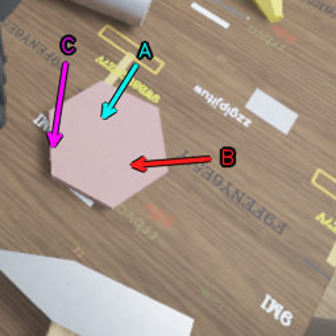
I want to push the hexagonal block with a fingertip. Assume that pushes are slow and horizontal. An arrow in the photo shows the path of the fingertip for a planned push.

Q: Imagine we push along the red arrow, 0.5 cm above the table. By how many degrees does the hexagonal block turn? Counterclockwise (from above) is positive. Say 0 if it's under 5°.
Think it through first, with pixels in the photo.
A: The push goes from (209, 158) to (133, 165).
In the photo, it goes mostly left.
The center of mass is at (105, 142).
The push's line passes below the center of mass.
Pushing left, below the center of mass, turns it clockwise.
Answer: -9
